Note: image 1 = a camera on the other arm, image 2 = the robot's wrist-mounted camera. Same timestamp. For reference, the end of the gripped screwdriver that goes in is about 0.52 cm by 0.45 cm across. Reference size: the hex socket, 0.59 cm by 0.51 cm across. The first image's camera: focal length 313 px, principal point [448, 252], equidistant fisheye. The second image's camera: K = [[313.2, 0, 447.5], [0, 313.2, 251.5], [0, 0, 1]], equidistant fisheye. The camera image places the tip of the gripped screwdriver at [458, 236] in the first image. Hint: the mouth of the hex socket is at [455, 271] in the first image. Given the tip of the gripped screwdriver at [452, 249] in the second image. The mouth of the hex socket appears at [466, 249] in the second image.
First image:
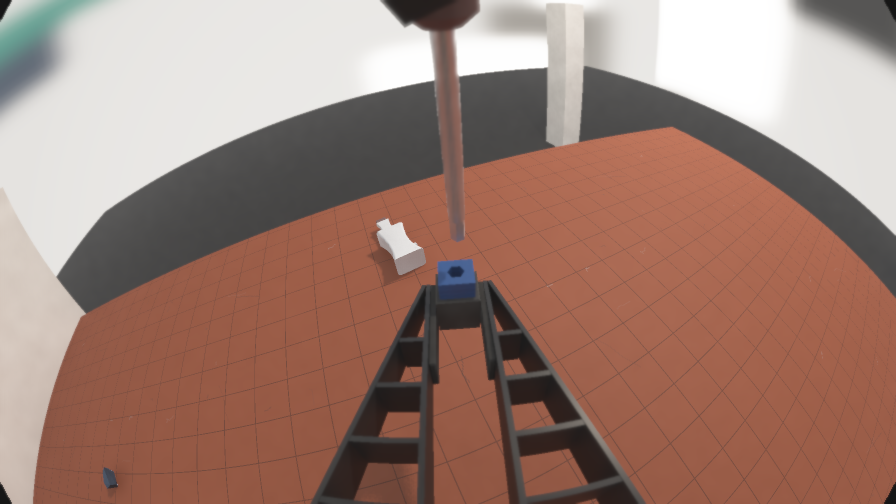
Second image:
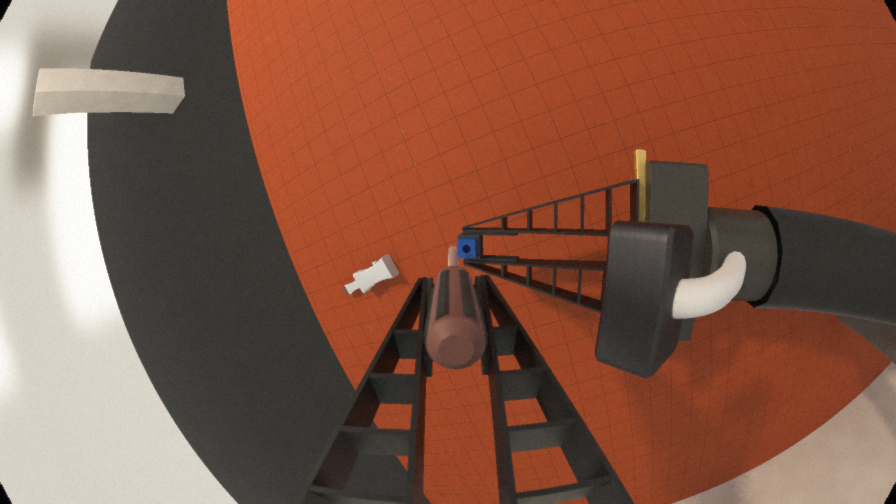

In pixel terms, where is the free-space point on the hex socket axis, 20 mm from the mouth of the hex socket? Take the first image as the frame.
[452, 223]

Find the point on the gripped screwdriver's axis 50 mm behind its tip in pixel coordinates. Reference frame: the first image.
[448, 98]

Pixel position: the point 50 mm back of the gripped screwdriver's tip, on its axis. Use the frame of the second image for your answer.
[453, 270]

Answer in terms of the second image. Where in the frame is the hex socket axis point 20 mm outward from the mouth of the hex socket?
[459, 255]

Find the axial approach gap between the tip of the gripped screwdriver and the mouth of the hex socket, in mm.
10 mm

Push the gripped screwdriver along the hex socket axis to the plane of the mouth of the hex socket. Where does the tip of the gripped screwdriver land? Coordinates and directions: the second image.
[456, 246]

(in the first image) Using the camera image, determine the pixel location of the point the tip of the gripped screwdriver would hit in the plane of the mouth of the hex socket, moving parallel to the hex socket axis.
[459, 258]

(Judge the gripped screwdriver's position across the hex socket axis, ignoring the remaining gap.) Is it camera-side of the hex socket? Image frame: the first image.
No.

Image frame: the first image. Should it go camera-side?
Yes.

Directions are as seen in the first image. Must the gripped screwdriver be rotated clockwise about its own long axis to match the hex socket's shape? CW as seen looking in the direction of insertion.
yes

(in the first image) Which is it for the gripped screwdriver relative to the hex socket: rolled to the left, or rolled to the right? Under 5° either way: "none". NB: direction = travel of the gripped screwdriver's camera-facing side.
right

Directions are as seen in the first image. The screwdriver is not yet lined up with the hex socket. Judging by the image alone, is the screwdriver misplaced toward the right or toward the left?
Toward the right

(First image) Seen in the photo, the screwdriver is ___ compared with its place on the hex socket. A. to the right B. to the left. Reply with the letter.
A

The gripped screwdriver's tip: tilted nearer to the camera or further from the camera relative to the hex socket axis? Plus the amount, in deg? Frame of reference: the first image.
further, 14°

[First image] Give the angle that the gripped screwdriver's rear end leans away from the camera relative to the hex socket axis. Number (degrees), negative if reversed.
-14
